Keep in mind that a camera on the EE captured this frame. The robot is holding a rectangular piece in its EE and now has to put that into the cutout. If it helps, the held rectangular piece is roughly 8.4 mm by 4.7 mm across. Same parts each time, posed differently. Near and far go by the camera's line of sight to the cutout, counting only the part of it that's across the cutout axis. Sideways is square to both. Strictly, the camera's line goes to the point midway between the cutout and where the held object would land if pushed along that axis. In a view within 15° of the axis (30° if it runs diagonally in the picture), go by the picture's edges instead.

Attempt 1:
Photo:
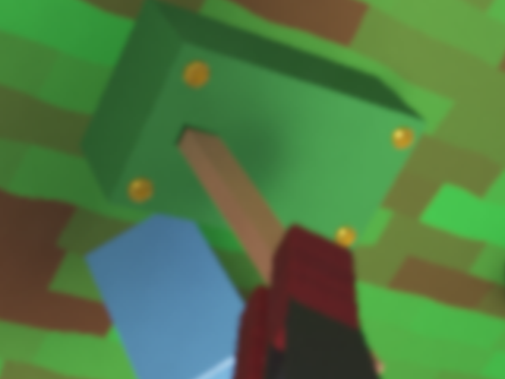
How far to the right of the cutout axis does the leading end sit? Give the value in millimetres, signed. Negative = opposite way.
0.0
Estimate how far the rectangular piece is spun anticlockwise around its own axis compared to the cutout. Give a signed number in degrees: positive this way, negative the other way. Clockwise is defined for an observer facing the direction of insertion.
0
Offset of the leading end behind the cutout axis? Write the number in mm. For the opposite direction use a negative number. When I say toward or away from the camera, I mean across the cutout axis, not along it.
0.0
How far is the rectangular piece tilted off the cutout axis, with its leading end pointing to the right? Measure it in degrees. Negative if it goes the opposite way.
0
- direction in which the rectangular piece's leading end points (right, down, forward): [-0.38, -0.52, 0.77]
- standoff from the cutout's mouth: 0.8 mm

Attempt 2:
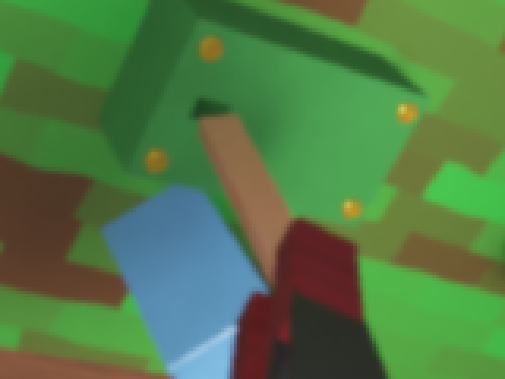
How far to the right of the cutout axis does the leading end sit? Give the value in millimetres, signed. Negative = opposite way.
-0.4
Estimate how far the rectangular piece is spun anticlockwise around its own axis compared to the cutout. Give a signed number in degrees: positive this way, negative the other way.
+24
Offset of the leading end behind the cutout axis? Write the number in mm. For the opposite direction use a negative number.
-4.6
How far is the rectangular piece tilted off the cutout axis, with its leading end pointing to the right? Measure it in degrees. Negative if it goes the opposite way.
+5
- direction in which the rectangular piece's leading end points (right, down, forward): [-0.31, -0.58, 0.76]
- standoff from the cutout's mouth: 11.5 mm

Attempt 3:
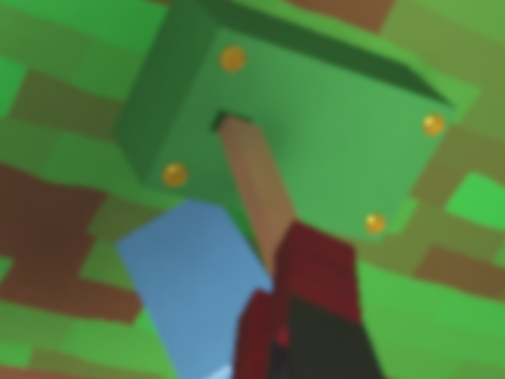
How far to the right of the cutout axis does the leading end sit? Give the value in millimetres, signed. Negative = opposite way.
+0.7
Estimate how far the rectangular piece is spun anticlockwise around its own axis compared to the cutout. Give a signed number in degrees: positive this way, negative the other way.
-1
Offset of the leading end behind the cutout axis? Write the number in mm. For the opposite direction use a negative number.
+1.3
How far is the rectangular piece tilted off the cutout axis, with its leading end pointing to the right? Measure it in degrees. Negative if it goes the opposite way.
+9
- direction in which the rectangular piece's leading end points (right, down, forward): [-0.22, -0.56, 0.80]
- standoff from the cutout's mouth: 0.8 mm

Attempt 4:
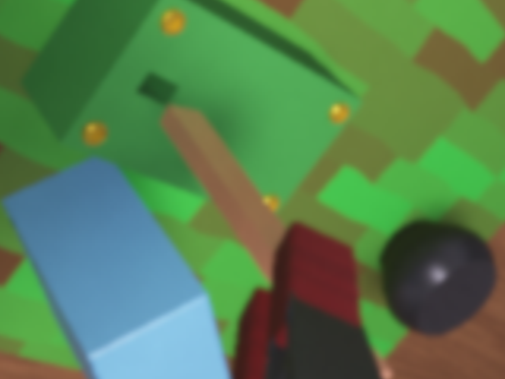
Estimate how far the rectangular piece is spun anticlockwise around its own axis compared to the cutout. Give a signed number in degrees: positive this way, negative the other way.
+11
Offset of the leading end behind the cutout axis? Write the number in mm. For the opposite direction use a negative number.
+2.3
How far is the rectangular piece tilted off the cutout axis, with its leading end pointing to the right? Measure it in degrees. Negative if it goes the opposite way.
+3
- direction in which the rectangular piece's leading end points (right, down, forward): [-0.45, -0.61, 0.65]
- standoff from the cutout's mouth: 8.5 mm

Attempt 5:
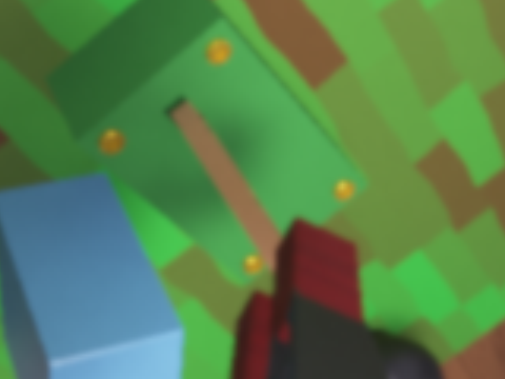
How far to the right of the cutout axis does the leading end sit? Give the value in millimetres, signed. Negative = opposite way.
+0.5
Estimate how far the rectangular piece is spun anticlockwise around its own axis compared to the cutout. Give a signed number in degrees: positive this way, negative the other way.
-4
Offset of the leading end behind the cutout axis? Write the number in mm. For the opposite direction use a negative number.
-0.1
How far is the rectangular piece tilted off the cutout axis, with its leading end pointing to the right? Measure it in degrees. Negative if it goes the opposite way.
0
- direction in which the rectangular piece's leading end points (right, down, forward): [-0.42, -0.61, 0.68]
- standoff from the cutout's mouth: 1.4 mm

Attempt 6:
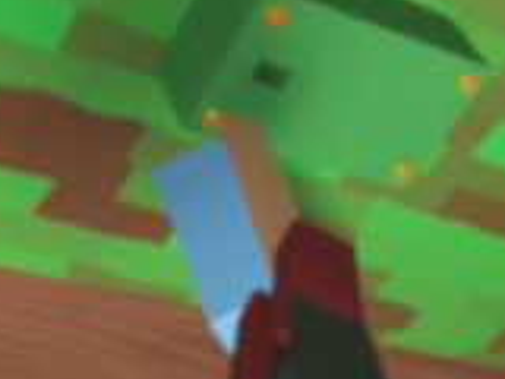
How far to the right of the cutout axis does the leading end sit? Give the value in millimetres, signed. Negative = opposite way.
-11.5
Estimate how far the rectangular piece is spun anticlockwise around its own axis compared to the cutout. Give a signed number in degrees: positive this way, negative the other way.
0
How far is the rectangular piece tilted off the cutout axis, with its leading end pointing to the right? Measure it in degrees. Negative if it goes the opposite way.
+3
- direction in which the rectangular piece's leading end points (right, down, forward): [-0.21, -0.57, 0.79]
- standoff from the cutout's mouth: 11.1 mm

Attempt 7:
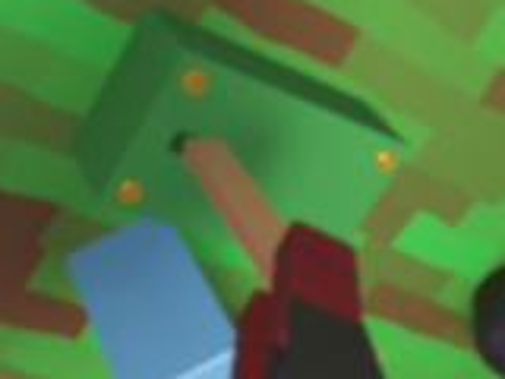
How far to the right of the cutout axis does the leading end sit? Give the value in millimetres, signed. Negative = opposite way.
+2.1
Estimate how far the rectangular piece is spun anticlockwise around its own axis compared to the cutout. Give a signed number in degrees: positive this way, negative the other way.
+23
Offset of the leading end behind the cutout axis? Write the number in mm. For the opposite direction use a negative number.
-1.0
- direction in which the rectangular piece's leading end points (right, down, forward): [-0.37, -0.49, 0.79]
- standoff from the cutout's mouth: 4.4 mm

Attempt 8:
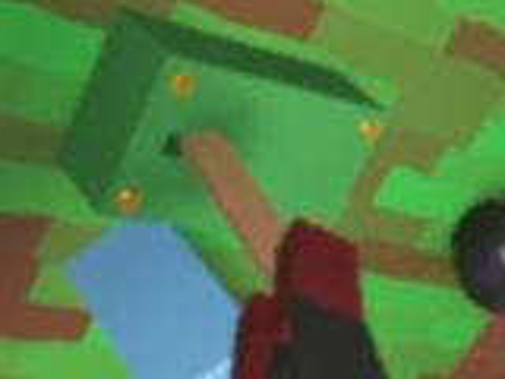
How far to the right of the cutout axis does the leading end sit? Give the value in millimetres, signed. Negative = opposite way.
+3.8
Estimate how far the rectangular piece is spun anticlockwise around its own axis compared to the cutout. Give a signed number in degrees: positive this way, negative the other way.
+29
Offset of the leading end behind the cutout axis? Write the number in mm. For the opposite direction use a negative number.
-2.0
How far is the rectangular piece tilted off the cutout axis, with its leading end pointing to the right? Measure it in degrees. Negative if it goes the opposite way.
+6
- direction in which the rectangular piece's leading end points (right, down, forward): [-0.38, -0.52, 0.77]
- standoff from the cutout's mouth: 4.6 mm
